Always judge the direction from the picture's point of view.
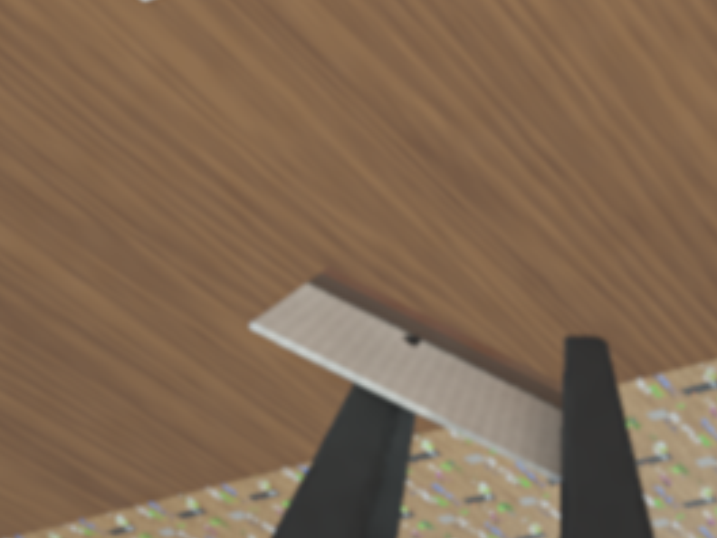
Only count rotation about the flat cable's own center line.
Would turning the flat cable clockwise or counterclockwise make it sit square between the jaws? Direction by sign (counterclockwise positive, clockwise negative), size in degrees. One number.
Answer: 25.9
